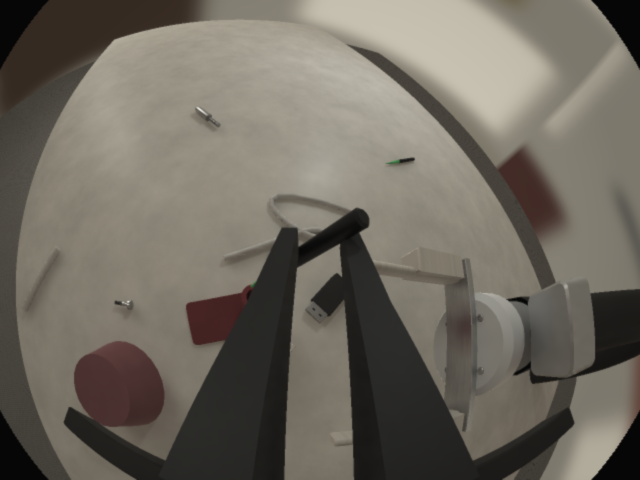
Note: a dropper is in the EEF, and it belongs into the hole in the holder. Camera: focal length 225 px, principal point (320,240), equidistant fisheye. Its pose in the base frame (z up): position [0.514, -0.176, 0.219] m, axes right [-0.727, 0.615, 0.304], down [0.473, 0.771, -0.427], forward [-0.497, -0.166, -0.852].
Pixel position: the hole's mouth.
(254,296)
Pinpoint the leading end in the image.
(251,286)
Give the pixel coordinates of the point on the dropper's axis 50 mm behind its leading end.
(295,258)
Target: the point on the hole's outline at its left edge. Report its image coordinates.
(246,295)
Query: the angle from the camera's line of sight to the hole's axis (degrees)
11.3°
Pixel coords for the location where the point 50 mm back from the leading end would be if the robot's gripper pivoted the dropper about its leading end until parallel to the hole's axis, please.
(254,256)
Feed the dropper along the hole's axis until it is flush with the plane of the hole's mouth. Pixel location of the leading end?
(250,297)
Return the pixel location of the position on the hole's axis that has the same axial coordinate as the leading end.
(255,285)
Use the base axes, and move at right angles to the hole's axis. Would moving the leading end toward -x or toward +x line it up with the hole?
-x
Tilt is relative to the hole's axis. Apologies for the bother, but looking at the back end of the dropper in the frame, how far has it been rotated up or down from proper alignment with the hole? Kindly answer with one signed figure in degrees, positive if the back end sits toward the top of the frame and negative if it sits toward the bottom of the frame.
+3.0°
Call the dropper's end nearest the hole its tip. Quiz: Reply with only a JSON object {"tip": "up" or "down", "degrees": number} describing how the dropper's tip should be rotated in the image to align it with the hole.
{"tip": "up", "degrees": 3.0}
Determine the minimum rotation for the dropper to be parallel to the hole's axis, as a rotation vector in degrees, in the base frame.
[11, 18, 0]
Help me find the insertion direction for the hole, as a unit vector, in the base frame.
[0.00, 0.00, -1.00]
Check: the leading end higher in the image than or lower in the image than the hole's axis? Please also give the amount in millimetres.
Lower, 0.8 mm
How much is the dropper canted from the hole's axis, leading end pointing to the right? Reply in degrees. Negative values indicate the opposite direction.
-20.5
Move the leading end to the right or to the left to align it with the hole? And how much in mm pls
Right, 2.5 mm
